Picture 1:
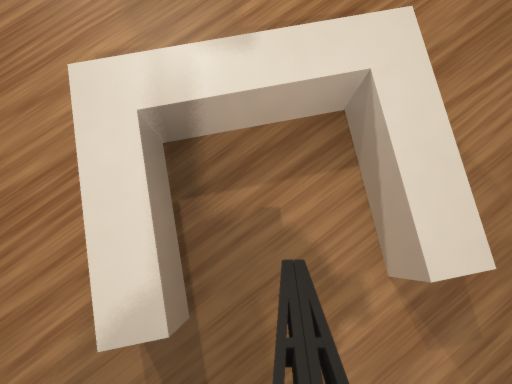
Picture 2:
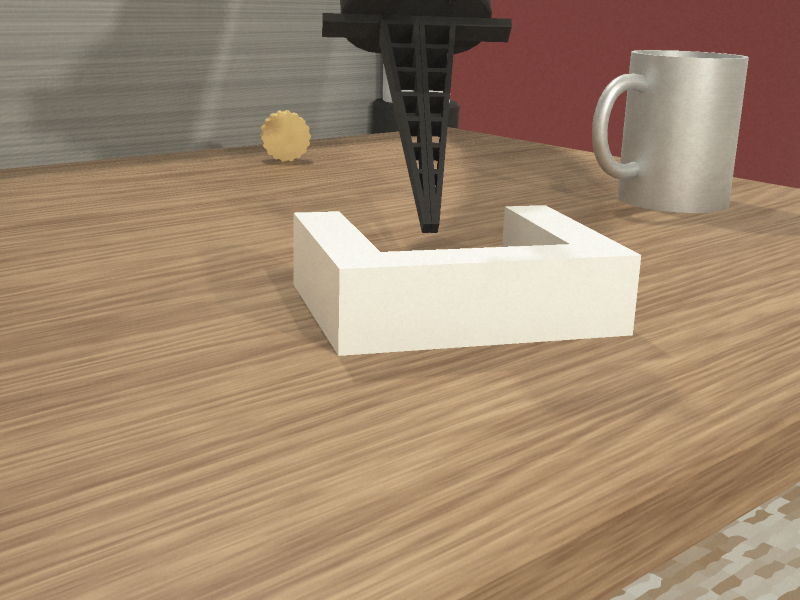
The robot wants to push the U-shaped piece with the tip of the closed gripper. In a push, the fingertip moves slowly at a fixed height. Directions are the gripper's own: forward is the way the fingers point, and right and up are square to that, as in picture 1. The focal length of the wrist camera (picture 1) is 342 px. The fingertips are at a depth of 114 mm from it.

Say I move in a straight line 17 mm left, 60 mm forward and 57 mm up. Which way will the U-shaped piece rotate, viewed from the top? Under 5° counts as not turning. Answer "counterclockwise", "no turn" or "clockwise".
no turn

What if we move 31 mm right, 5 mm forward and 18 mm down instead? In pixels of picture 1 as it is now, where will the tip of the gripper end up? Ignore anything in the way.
(370, 290)

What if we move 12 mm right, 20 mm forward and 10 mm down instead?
(316, 245)

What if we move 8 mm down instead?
(290, 283)
